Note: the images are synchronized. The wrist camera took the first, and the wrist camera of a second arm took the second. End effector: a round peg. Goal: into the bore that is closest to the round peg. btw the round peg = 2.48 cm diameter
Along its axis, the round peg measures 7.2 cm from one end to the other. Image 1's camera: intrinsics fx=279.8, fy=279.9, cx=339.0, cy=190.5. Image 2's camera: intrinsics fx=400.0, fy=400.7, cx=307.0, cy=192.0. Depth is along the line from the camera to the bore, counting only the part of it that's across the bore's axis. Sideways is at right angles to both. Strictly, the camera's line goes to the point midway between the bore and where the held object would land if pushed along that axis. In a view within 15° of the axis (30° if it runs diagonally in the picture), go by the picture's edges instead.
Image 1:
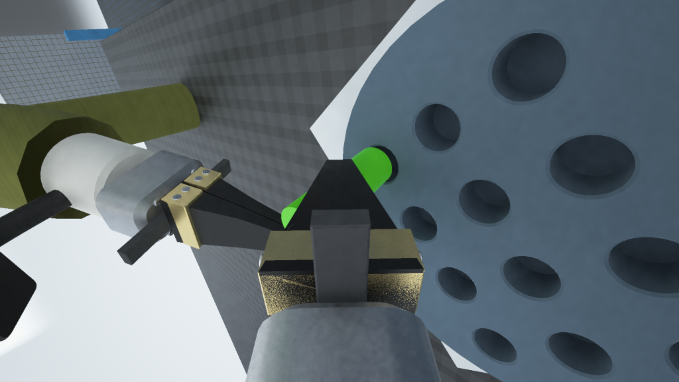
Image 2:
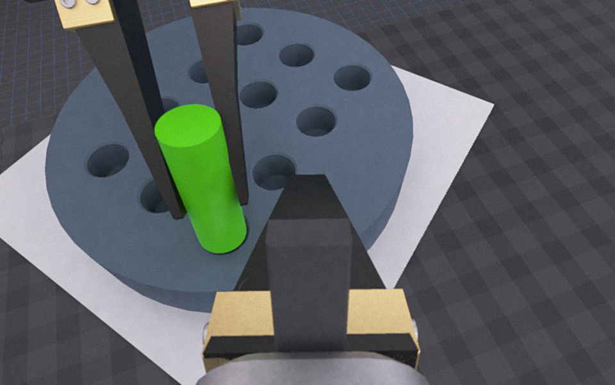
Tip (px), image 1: [374, 165]
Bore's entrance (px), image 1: [380, 165]
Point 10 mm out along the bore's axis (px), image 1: [371, 170]
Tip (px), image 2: [222, 232]
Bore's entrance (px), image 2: [223, 230]
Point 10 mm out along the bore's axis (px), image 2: [219, 222]
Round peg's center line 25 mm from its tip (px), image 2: [212, 202]
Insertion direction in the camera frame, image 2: [0.04, 0.53, 0.85]
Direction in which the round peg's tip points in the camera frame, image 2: [0.02, 0.64, 0.76]
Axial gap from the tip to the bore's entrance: 3.1 mm
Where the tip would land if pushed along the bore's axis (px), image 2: [223, 235]
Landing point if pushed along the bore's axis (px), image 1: [377, 163]
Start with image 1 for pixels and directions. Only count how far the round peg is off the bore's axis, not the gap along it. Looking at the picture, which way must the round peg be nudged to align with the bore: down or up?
Down
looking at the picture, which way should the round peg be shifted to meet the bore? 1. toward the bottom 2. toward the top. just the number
1
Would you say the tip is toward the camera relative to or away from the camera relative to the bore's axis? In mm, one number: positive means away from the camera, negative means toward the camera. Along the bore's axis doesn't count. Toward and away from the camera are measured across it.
1.8
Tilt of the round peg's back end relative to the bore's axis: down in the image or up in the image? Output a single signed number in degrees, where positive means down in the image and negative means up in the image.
7
